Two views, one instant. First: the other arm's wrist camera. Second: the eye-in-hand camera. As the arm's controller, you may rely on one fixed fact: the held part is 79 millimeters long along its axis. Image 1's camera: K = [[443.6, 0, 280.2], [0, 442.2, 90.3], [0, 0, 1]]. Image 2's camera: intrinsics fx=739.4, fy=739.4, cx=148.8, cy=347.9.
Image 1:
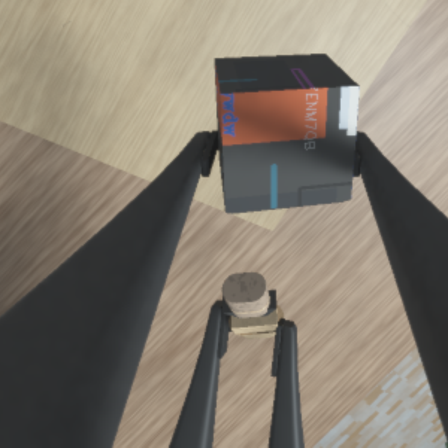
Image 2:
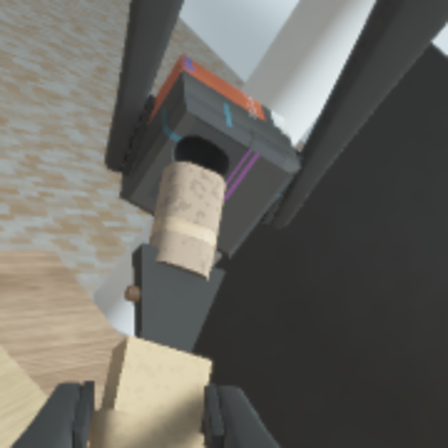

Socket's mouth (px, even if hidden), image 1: x=263, y=192
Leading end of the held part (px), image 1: x=244, y=287
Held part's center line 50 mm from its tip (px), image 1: x=255, y=316
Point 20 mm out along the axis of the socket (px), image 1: x=263, y=247
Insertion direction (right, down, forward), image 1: [0.01, -0.94, -0.35]
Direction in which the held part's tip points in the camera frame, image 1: [-0.02, -0.59, -0.81]
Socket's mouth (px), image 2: x=200, y=159
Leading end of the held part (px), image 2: x=194, y=177
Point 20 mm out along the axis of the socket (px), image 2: x=204, y=195
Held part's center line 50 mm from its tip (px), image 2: x=153, y=400
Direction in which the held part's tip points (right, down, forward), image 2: [0.18, -0.93, 0.34]
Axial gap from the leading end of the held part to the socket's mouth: 29.1 mm
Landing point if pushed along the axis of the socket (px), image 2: x=190, y=126
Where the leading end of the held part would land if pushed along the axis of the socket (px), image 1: x=242, y=206

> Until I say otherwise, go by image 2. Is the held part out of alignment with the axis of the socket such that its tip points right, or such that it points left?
Right

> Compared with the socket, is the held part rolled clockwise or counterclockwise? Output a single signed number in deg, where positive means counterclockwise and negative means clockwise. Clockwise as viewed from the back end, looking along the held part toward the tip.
+6

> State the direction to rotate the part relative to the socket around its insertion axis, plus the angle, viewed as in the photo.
clockwise, 6°

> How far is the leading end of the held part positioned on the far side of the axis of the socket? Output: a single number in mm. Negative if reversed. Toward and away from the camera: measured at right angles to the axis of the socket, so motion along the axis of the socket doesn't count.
-8.8

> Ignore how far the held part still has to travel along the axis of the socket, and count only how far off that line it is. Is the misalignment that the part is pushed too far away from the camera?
No

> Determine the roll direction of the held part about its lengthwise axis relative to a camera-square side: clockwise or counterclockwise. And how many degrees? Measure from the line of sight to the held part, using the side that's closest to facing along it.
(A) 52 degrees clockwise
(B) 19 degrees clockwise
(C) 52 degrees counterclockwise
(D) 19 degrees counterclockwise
B

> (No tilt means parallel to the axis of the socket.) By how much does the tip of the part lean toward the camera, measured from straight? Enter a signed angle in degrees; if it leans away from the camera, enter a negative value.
31°

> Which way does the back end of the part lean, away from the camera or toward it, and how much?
Away from the camera, 31 degrees.

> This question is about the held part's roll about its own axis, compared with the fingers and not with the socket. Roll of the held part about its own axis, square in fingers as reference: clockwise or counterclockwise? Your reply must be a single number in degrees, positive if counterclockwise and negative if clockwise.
-21

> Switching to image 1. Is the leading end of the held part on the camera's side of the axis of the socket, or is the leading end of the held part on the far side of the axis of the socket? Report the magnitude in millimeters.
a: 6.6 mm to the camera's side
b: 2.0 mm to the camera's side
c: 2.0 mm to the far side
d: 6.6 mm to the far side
a

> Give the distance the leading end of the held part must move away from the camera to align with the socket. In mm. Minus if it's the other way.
+6.6
